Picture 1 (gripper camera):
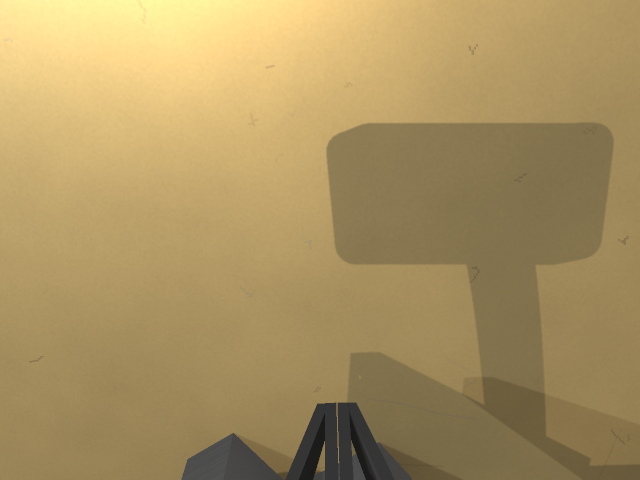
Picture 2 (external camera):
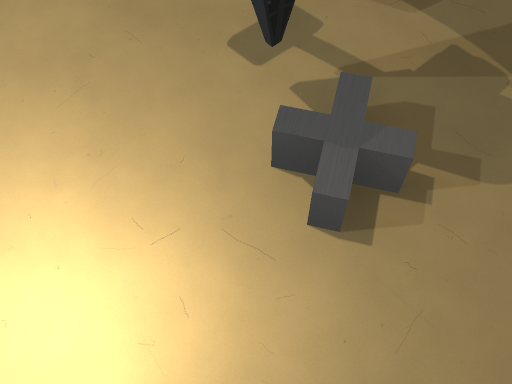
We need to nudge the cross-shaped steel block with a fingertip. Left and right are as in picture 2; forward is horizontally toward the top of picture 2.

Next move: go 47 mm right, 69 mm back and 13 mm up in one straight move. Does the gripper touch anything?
No.
